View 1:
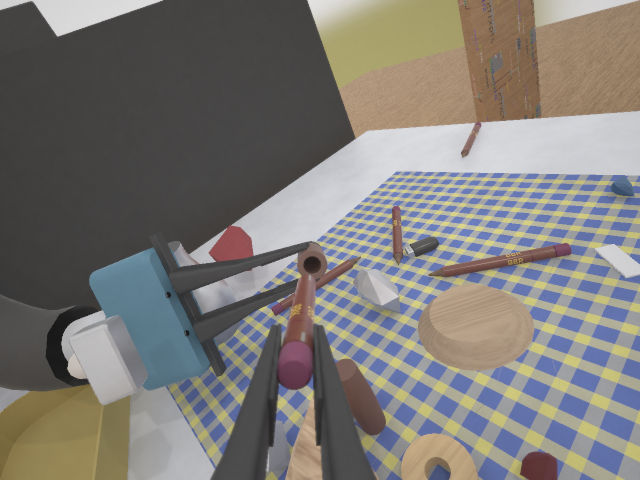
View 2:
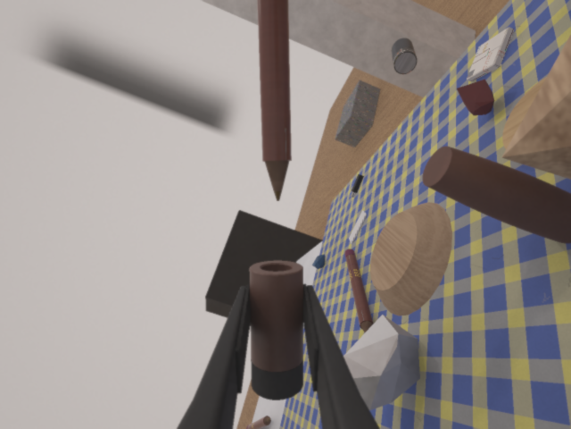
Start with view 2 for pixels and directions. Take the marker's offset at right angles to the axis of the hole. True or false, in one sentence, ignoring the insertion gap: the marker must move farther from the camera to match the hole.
True, it must move farther from the camera.
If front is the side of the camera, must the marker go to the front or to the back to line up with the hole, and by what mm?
To the back, 4.5 mm.
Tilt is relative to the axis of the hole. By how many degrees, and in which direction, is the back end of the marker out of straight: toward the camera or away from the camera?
3°, toward the camera
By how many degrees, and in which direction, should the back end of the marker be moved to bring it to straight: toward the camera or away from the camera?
3°, away from the camera
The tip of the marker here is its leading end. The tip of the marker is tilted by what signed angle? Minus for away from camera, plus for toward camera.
-3°
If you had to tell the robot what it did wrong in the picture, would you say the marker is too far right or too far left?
I'd say it's too far right.
